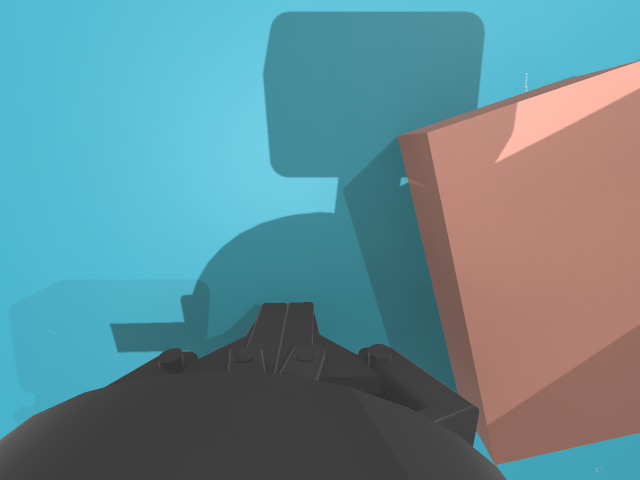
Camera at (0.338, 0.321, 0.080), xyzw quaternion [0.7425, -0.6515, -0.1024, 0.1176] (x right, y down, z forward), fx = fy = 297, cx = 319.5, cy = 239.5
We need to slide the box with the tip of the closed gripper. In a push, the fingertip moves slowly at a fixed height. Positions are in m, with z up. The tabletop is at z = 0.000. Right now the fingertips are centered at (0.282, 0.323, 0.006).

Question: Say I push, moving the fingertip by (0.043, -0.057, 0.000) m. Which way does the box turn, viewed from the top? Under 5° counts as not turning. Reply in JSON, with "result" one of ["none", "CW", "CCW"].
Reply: {"result": "CW"}
